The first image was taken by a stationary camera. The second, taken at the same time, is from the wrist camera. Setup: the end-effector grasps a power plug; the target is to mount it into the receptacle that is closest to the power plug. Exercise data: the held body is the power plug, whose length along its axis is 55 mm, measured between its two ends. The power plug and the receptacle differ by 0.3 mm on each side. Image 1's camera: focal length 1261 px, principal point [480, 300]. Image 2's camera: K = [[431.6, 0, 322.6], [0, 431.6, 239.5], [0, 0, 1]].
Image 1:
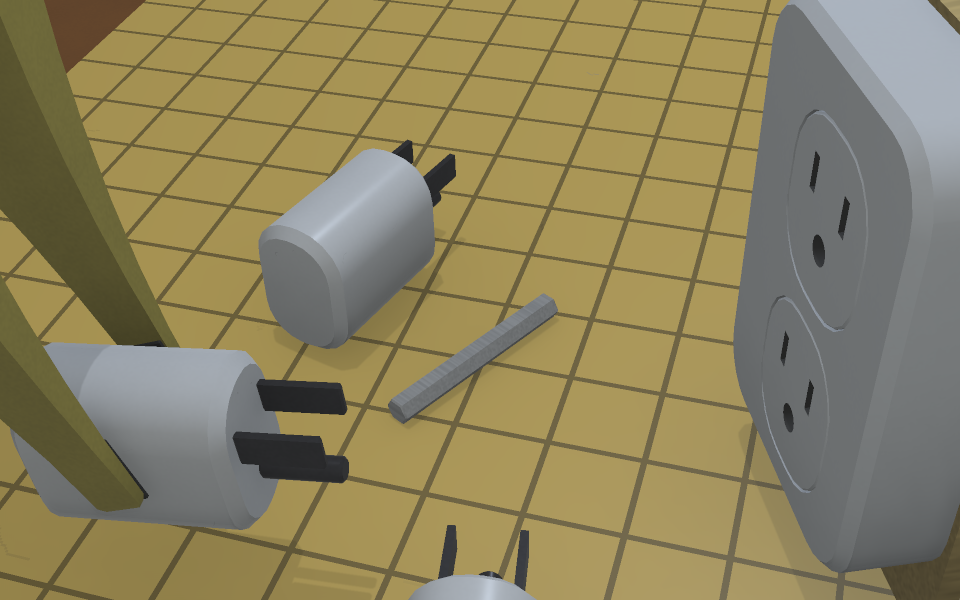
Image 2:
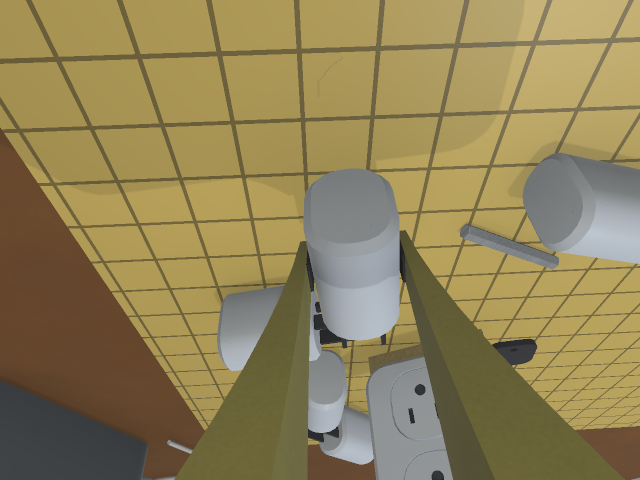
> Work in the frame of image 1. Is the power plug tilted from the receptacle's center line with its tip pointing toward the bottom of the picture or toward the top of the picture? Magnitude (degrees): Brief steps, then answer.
Tip at [339, 446]
30 mm back along its center line: [177, 436]
If it were straight, that would be at [162, 468]
The difference has a component of 29.8 px toward the top of the picture
At about 5.81 px/mm, that's 29.8 / 5.81 = 5.1 mm
Its tail end leans asin(5.1 / 30) = 10° that way, so its tip points toward the bottom of the picture
Answer: Down, 10 deg
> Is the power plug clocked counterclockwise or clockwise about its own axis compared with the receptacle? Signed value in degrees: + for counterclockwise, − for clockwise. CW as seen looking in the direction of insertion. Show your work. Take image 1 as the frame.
Across its tip, its midline runs from [328, 477] to [350, 417]
Matched to the receptacle, that would run from [328, 477] to [350, 417]
So it's rolled about 0°
Answer: 0
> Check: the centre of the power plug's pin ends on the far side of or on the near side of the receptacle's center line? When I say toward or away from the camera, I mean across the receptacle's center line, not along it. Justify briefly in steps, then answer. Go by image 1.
Image 1: tip at [339, 446], receptacle at [792, 394]
Image 2: tip at [362, 325], receptacle at [422, 401]
Let g be the gap along the axis, d the offset away from image 1's camera, and s the offset downward in image 1
s ≈ -0.5 mm
In image 1 it looks 76.1 mm out along the axis: 0.95 g + 0.32 d = 76.1
In image 2 it looks 1.2 mm across the axis (right is positive): 0.96 d - 0.27 s = 1.2
Solving: g = 79.7 mm, d = 1.1 mm
Answer: Far side
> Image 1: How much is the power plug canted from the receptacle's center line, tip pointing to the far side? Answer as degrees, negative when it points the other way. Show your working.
If it were straight, the power plug would be seen about 92° from end-on
It's seen about 108° from end-on
Its tail end leans 108 - 92 = 16° to the far side, so its tip points to the near side
Answer: -16
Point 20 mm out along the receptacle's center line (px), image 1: [682, 407]
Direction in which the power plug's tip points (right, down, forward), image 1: [0.98, 0.03, -0.21]
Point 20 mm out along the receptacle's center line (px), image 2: [410, 387]
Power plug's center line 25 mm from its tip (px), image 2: [357, 278]
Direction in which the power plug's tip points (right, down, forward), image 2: [0.12, 0.71, 0.70]
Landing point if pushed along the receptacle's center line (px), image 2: [424, 400]
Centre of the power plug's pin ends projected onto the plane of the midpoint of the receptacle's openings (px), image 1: [790, 391]
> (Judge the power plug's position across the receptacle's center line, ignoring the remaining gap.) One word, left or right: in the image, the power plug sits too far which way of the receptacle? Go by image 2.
right
